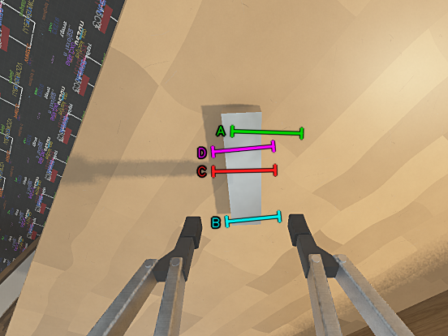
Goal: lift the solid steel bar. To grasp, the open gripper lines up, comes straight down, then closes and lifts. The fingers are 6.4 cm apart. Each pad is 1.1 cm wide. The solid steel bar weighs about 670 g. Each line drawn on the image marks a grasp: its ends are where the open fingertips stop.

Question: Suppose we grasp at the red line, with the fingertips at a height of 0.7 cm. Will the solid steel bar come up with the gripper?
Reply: Yes.
